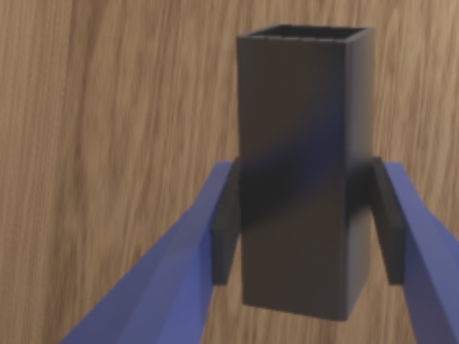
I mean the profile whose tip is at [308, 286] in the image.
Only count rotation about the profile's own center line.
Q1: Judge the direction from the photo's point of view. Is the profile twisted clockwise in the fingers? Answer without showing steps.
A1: yes
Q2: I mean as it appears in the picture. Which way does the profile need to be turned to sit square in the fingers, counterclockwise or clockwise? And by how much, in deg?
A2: counterclockwise, 17.8°
